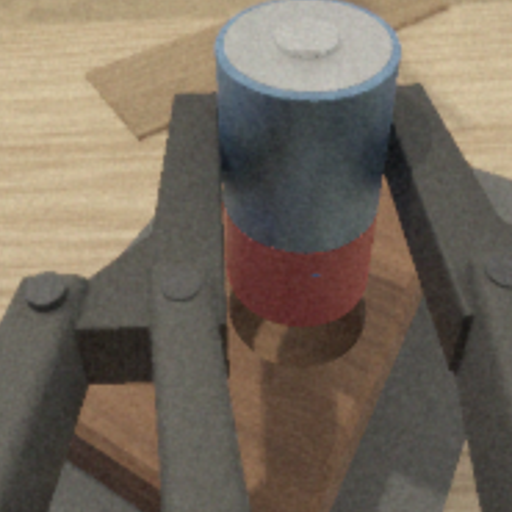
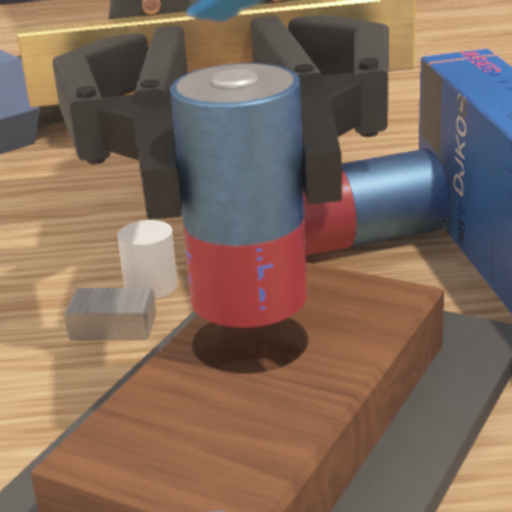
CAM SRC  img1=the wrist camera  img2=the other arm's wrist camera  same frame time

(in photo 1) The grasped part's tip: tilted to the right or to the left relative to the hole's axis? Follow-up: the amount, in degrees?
0°
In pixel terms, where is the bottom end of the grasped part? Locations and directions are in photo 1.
x=296, y=267
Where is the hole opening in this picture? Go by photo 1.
x=296, y=304
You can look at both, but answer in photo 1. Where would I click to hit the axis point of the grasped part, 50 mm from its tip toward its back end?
x=306, y=41
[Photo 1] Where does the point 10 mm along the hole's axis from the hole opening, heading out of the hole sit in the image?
x=298, y=272
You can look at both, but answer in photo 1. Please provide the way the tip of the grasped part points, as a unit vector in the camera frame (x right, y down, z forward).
[0.05, 0.79, 0.61]
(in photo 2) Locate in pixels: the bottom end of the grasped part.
x=248, y=298
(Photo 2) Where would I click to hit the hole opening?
x=249, y=341
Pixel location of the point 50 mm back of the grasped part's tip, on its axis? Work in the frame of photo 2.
x=234, y=82
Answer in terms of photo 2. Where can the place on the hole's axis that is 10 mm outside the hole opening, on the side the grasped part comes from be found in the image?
x=247, y=303
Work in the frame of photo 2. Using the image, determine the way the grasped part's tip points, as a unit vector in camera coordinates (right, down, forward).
[0.08, 0.86, 0.50]
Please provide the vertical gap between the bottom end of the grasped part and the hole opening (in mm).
11.4 mm
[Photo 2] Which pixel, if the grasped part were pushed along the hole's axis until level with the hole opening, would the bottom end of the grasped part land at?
x=251, y=341
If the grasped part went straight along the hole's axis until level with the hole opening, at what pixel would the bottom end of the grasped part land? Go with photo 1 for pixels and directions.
x=294, y=303
